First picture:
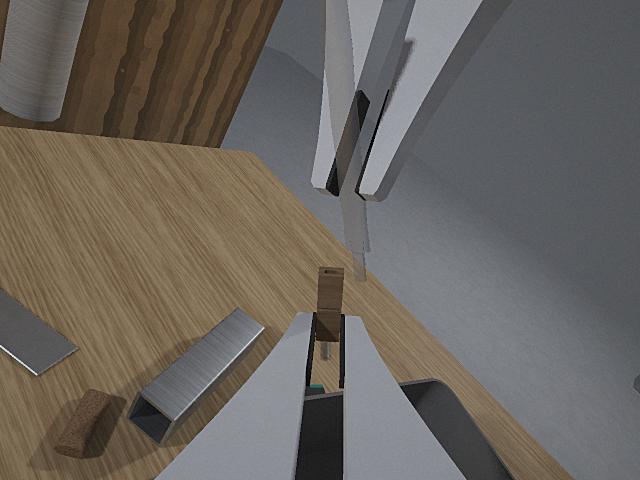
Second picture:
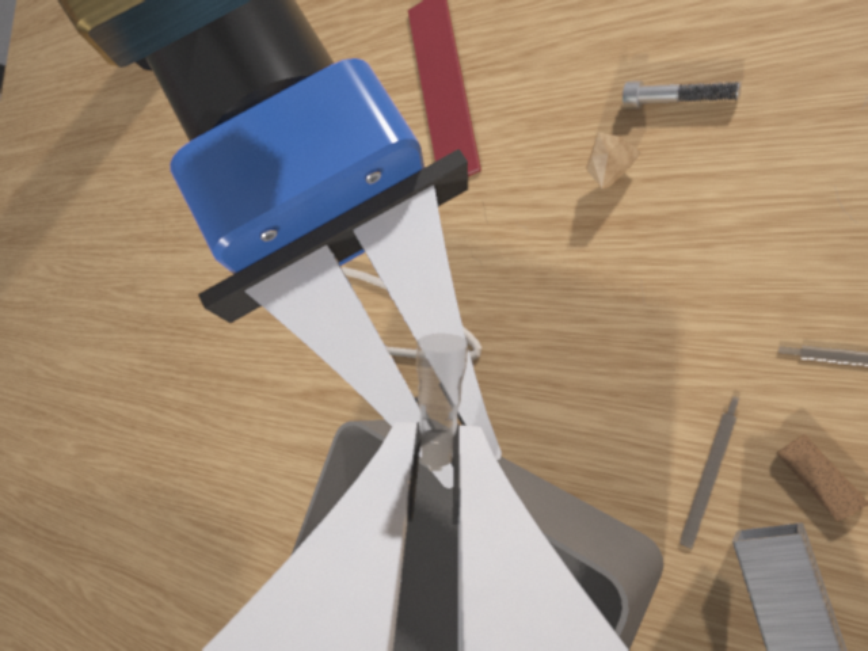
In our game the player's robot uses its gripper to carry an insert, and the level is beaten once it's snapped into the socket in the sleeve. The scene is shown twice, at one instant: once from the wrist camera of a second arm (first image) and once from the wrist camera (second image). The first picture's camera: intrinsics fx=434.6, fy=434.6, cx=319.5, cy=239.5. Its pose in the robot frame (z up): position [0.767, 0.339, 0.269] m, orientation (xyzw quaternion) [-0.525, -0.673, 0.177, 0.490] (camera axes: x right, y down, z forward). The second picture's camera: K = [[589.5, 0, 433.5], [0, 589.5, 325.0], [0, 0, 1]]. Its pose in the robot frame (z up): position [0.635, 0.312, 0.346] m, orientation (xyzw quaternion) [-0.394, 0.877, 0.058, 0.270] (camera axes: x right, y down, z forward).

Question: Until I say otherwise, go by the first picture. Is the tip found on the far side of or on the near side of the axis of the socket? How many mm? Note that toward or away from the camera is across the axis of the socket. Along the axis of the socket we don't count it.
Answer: Near side, 4.1 mm

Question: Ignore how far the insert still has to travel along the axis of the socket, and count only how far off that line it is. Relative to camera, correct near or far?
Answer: Far

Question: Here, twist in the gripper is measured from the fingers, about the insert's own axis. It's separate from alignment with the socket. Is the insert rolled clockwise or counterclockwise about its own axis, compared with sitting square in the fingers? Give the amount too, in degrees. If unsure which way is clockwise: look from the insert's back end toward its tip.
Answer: Counterclockwise, 2°
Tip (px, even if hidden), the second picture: (435, 468)
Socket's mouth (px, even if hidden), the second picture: (471, 467)
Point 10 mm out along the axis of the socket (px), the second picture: (468, 463)
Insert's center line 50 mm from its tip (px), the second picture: (438, 413)
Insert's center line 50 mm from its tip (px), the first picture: (341, 89)
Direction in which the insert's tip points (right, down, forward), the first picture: [0.13, 0.88, 0.46]
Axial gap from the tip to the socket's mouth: 0.4 mm
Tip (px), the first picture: (360, 280)

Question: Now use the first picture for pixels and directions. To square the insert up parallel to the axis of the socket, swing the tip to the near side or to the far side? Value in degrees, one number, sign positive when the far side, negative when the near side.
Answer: -1
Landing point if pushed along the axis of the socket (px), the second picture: (435, 469)
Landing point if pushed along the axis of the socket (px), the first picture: (360, 281)

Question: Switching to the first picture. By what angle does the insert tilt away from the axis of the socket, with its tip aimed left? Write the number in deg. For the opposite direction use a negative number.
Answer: -10

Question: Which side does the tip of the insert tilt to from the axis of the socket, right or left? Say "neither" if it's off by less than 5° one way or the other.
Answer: Right
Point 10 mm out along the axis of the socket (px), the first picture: (333, 240)
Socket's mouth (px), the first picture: (331, 271)
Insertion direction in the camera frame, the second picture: [0.13, 0.33, 0.93]

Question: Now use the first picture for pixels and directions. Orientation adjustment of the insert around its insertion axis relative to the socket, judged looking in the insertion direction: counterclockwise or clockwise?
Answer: counterclockwise

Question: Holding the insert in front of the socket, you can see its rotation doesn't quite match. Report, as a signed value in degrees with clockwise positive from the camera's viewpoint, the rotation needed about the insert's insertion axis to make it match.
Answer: -30 degrees
